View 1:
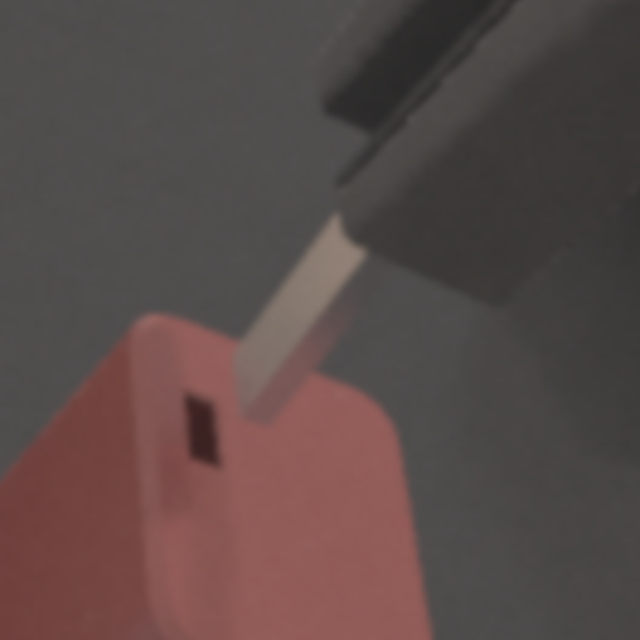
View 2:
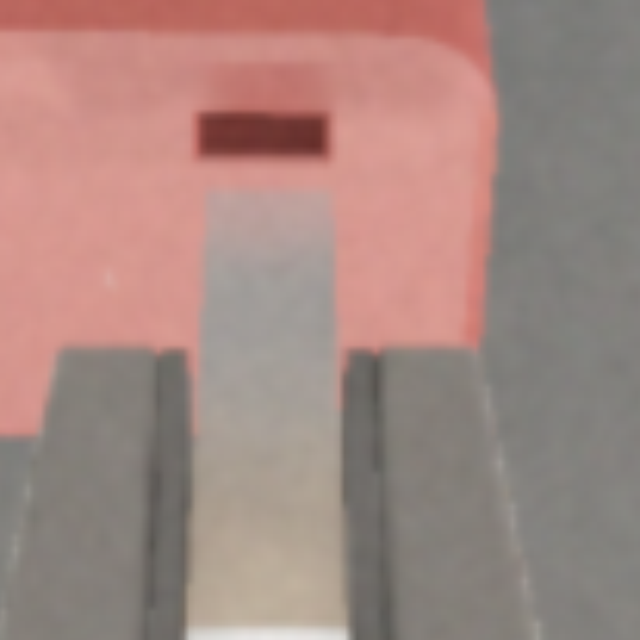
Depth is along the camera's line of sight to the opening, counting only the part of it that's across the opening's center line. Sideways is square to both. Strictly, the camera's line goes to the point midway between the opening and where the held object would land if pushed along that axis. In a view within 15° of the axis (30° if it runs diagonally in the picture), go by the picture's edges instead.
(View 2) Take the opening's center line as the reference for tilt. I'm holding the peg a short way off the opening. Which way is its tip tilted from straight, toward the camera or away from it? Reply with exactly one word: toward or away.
away

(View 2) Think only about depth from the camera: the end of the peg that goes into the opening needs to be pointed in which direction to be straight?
Toward the camera

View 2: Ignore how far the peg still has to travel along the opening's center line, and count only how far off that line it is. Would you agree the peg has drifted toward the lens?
No
